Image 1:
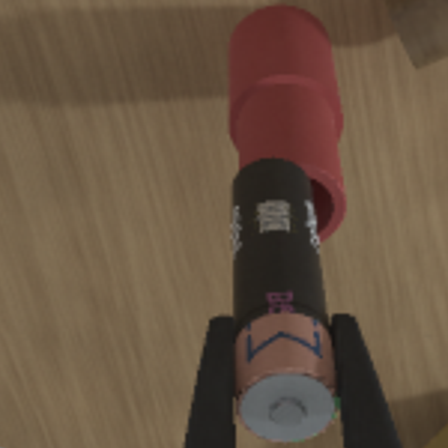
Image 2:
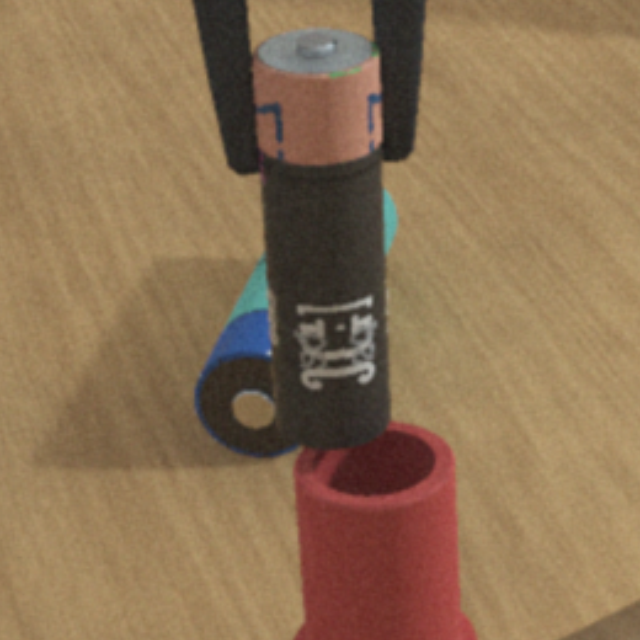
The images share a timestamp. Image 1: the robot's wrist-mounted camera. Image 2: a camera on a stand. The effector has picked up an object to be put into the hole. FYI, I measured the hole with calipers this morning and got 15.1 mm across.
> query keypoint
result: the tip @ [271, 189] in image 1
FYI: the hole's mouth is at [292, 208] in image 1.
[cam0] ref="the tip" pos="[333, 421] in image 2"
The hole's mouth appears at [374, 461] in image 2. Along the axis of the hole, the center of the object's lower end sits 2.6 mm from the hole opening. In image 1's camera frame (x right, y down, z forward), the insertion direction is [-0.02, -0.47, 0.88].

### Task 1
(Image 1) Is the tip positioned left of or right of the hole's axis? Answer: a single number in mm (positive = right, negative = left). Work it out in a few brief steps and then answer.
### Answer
Tip at [271, 189], hole at [292, 208]
Gap along the axis ≈ 2.6 mm
Pushed straight in, it lands at [270, 180]
Its miss has a component of 20.2 px left
Scale that way ≈ 5.52 px/mm
Offset = 20.2 / 5.52 = 3.7 mm
Answer: -3.7
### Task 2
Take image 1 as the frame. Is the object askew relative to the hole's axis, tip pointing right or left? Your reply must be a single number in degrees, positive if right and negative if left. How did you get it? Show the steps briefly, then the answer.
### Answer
Tip at [271, 189]
50 mm back along its center line: [287, 408]
If it were straight, that would be at [283, 407]
The difference has a component of 4.0 px right
At about 7.29 px/mm, that's 4.0 / 7.29 = 0.5 mm
Its back end leans asin(0.5 / 50) = 1° that way, so its tip points left
Answer: -1
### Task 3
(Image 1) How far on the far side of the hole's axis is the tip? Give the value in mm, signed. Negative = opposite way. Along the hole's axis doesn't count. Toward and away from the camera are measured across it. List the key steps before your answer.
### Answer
Image 1: tip at [271, 189], hole at [292, 208]
Image 2: tip at [333, 421], hole at [374, 461]
Let g be the gap along the axis, d the offset away from image 1's camera, and s the offset to the right in image 1
s ≈ -3.7 mm
In image 1 it looks -3.7 mm out along the axis: 0.61 g + 0.79 d + 0.01 s = -3.7
In image 2 it looks 5.4 mm out along the axis: 0.84 g - 0.54 d + 0.09 s = 5.4
Solving: g = 2.6 mm, d = -6.6 mm
Answer: -6.6
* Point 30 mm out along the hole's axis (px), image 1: [302, 325]
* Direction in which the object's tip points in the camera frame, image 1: [-0.03, -0.47, 0.88]
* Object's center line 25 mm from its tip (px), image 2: [325, 243]
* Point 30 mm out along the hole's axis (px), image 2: [362, 246]
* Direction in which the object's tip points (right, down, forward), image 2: [-0.03, 0.88, 0.47]
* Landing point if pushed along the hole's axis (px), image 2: [335, 438]
